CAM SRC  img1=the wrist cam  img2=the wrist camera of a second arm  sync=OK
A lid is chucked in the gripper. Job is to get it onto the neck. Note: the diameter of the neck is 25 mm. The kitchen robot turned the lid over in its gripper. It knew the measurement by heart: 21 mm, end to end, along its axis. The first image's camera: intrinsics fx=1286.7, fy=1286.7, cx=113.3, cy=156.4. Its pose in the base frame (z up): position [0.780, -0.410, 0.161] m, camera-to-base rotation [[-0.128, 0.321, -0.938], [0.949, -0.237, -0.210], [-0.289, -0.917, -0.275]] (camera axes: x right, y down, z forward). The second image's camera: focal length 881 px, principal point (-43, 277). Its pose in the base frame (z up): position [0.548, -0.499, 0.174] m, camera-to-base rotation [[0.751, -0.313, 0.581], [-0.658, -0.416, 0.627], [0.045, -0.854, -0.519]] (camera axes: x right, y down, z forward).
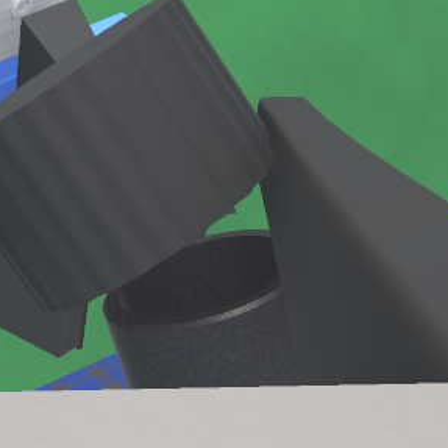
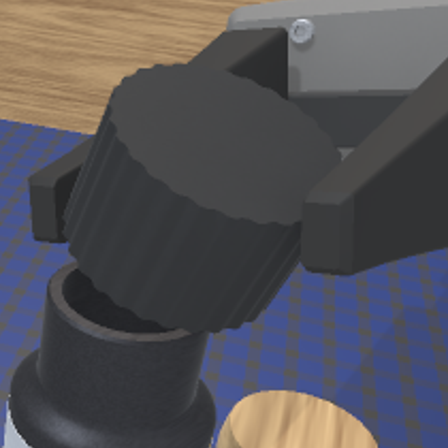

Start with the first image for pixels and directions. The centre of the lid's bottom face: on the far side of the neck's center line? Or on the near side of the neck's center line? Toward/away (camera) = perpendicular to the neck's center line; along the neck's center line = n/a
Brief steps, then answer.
The first image: leading end at (157, 225), neck at (204, 274)
The second image: leading end at (168, 246), neck at (129, 294)
Let g be the gap along the axis, d the offset away from the first image's camera, and s the offset to the right in the first image
s ≈ -3.5 mm
In the first image it looks 6.7 mm out along the axis: 0.93 g + 0.38 d = 6.7
In the second image it looks 7.9 mm out along the axis: 0.86 g - 0.48 d + 0.2 s = 7.9
Solving: g = 8.4 mm, d = -2.9 mm
Answer: Near side
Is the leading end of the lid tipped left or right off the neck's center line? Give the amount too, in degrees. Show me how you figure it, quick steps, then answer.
Leading end at (157, 225)
20 mm back along its center line: (56, 77)
If it were straight, that would be at (105, 57)
The difference has a component of 53.5 px left
At about 9.22 px/mm, that's 53.5 / 9.22 = 5.8 mm
Its back end leans asin(5.8 / 20) = 17° that way, so its leading end points right
Answer: Right, 17°
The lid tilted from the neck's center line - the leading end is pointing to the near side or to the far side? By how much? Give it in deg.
Near side, 7°
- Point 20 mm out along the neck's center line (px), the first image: (156, 114)
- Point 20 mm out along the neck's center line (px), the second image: (150, 173)
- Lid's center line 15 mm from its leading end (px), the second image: (210, 169)
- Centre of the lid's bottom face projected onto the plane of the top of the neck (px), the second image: (159, 295)
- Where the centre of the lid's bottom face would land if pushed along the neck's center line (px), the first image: (178, 292)
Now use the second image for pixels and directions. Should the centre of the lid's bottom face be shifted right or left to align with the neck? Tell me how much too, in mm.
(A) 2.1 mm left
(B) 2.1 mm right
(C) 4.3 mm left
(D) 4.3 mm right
C
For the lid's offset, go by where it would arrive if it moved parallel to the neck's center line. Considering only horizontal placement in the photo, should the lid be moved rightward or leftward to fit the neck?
It should be moved leftward.
